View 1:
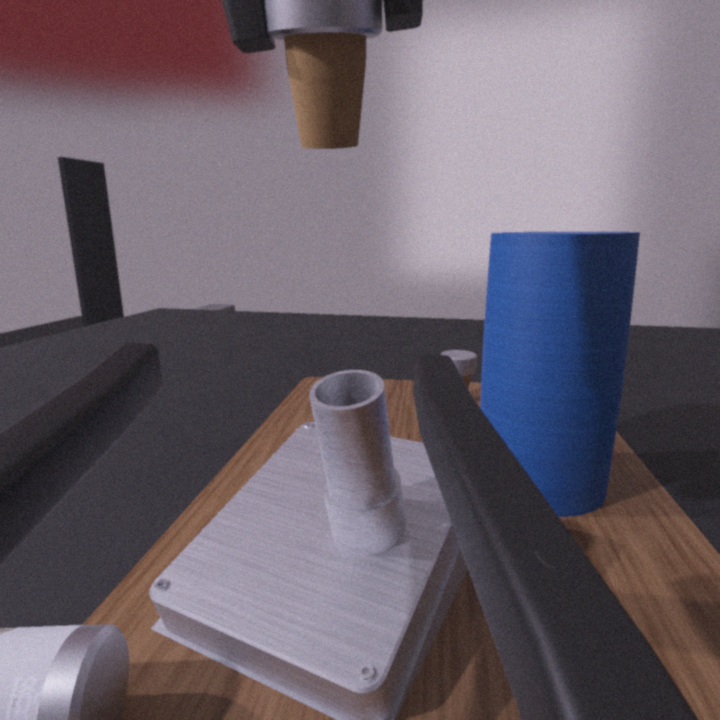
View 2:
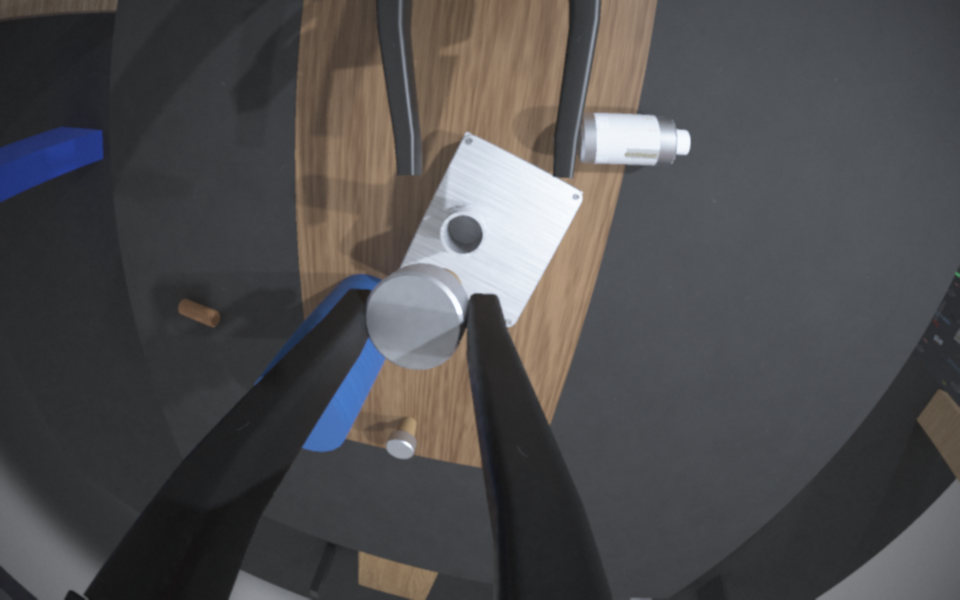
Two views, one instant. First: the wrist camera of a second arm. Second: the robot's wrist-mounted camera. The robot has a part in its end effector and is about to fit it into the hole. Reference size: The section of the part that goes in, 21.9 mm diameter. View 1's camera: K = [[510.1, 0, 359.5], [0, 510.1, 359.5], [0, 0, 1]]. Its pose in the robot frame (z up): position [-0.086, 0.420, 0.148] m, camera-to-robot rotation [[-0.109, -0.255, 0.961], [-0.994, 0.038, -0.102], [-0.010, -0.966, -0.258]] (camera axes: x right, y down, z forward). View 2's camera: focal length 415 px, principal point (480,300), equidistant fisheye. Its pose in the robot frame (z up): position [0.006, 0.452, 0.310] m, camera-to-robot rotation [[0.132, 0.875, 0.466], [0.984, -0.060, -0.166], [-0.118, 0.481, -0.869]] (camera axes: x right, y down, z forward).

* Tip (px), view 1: (329,145)
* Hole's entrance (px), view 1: (346,388)
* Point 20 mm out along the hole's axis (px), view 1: (338,336)
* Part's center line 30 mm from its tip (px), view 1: (324,24)
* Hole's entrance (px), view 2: (463,234)
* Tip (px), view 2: (441,288)
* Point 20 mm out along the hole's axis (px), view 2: (461,239)
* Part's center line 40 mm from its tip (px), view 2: (414,320)
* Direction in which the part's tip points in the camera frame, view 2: [0.12, -0.26, 0.96]
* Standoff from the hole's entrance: 76 mm
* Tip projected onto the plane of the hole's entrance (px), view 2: (454,255)
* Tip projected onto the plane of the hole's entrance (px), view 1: (361,370)
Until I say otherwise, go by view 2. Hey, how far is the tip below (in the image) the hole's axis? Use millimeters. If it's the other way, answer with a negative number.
+12
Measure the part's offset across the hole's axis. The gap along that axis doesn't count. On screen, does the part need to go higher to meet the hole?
Yes
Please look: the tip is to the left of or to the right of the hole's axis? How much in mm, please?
Left, 5 mm
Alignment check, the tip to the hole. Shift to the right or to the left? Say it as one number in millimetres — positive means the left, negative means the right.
-5
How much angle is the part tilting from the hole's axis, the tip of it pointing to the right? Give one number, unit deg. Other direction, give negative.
+6
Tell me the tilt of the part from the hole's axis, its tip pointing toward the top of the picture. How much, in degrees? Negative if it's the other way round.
-1
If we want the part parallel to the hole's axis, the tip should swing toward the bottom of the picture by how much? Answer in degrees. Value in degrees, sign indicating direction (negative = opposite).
-1
